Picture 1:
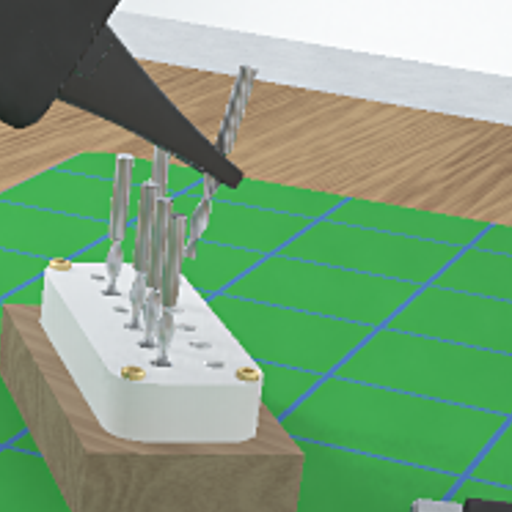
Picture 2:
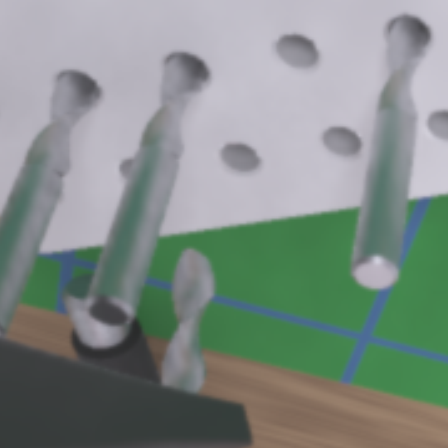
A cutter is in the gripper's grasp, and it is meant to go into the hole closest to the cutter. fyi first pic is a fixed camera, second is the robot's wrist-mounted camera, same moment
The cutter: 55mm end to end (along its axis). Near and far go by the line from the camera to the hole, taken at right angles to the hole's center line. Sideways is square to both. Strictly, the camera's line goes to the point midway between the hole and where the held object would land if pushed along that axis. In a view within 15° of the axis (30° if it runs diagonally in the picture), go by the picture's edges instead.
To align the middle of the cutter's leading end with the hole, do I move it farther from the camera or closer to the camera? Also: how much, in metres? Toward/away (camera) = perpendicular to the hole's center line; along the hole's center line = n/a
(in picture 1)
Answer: farther, 0.001 m

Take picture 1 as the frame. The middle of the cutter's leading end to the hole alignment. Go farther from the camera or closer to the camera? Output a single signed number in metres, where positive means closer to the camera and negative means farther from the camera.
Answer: -0.001

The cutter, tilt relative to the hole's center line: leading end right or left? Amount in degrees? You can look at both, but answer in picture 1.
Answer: left, 11 degrees

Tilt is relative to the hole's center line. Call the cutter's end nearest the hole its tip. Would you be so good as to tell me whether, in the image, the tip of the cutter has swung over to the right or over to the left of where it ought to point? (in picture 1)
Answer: It has swung 11° over to the left.

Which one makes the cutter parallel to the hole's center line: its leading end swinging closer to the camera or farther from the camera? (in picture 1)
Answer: farther

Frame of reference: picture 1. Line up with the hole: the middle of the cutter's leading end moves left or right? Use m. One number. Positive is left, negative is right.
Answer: -0.002

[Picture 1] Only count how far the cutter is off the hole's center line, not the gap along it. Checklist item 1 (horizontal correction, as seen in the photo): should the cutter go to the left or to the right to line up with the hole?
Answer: Right

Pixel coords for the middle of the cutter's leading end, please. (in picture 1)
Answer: (187,256)

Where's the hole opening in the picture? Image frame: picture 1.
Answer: (186,327)

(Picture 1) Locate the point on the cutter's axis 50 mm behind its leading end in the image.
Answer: (243,84)

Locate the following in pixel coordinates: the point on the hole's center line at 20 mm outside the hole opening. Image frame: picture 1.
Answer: (194,259)

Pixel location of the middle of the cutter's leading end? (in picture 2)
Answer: (197,258)

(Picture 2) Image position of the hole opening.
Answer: (239,159)

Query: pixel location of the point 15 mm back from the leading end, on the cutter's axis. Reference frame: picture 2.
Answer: (185,362)

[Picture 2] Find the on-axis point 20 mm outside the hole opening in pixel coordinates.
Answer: (212,264)

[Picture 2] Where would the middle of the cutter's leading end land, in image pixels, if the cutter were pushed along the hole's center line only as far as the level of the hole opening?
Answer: (227,148)

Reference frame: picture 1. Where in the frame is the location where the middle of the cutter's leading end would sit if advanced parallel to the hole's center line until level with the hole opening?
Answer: (179,328)
